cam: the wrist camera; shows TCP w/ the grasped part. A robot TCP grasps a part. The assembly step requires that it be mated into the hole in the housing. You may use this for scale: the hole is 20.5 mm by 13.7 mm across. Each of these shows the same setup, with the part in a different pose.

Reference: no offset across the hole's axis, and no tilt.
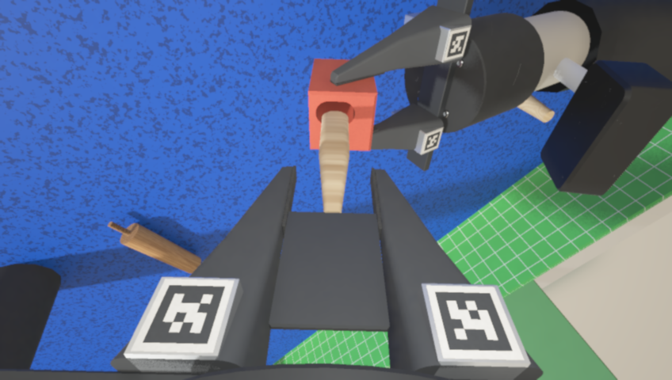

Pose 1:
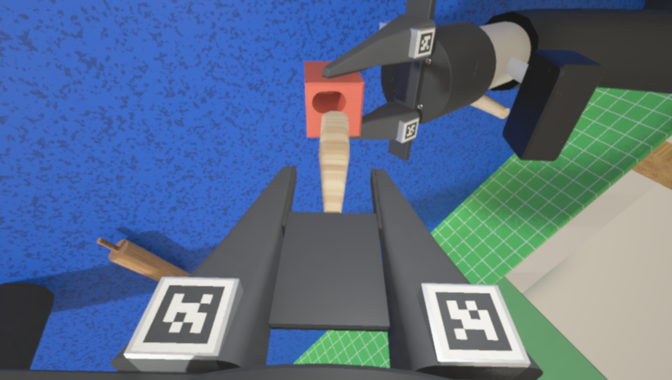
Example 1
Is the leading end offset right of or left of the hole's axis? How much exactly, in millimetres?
right, 2 mm
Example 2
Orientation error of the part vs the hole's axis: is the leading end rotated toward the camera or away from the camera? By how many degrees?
toward, 3°
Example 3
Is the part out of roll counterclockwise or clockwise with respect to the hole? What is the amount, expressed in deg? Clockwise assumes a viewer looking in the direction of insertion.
0°
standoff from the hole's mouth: 28 mm

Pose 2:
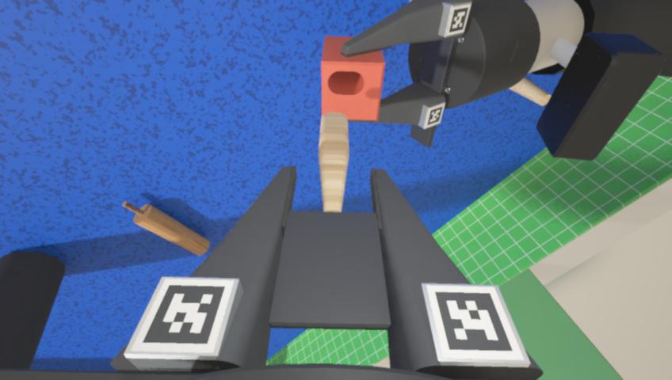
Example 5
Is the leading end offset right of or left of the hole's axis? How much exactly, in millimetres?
left, 6 mm
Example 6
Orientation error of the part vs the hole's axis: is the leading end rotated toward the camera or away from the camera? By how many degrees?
away, 1°
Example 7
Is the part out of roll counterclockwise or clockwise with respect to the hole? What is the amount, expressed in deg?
0°
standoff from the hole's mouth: 24 mm

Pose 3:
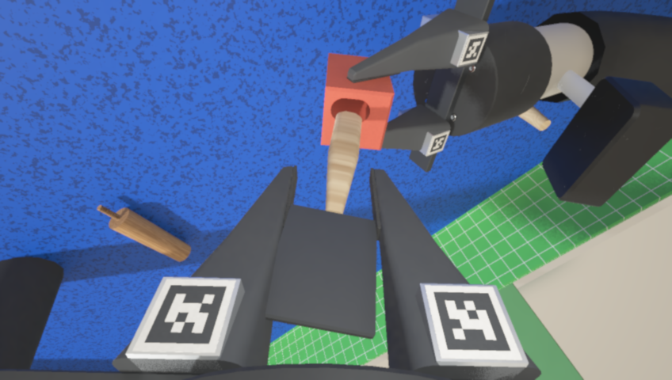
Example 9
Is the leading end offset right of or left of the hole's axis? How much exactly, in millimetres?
left, 1 mm
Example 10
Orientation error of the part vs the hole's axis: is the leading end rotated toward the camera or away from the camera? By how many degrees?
away, 2°
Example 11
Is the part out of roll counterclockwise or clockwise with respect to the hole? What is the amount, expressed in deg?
clockwise, 4°
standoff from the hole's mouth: 2 mm

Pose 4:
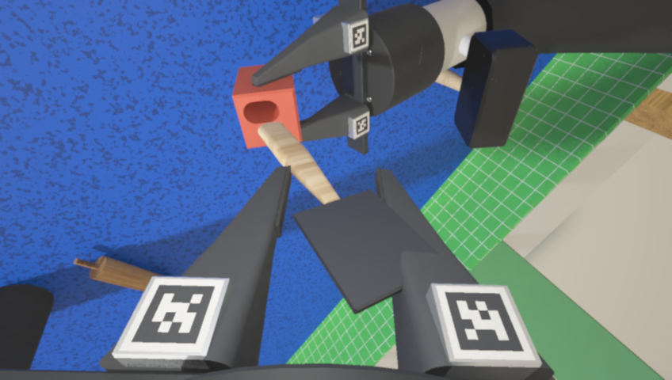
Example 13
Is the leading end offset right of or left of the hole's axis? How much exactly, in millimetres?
right, 4 mm
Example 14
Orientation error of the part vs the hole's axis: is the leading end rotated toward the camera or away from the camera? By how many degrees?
away, 7°
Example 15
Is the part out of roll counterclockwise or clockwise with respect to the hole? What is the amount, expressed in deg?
clockwise, 5°
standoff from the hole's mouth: 25 mm

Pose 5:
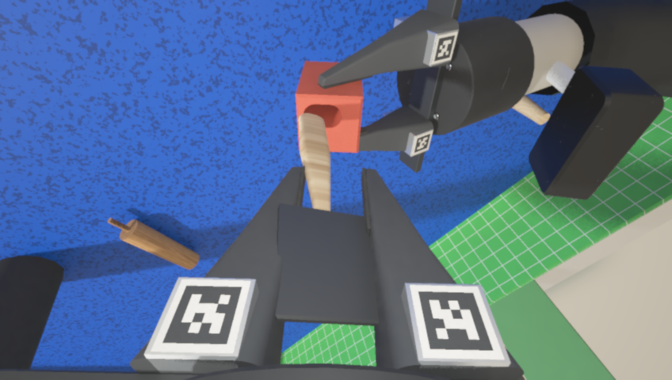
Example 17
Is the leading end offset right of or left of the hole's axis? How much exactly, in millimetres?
left, 6 mm
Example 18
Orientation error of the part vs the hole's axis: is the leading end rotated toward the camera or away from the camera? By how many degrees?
away, 4°
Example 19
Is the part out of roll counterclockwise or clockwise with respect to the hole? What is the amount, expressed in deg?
clockwise, 16°
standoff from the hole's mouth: 3 mm

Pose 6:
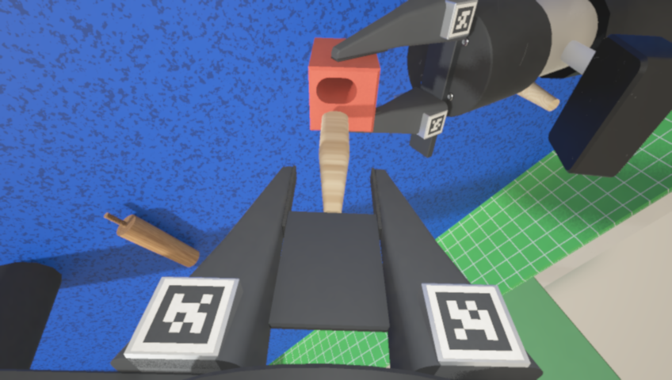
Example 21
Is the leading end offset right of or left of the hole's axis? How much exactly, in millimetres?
0 mm
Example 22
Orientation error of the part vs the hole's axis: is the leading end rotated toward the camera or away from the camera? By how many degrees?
0°
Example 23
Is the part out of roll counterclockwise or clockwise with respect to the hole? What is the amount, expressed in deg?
clockwise, 1°
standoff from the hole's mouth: 3 mm

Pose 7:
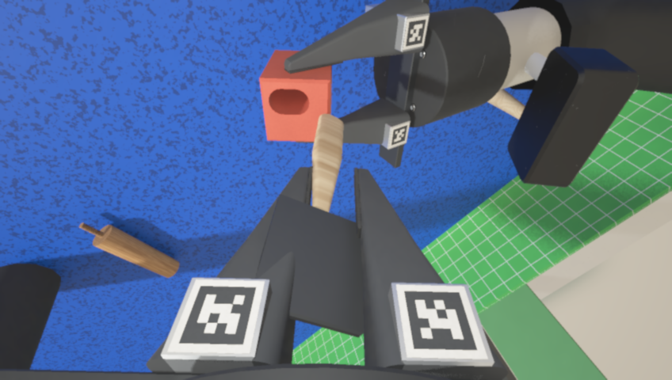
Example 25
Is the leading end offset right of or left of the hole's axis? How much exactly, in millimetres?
right, 23 mm
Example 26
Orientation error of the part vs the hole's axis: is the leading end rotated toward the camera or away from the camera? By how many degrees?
away, 1°
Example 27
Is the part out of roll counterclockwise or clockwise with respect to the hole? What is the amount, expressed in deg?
clockwise, 24°
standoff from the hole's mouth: 0 mm
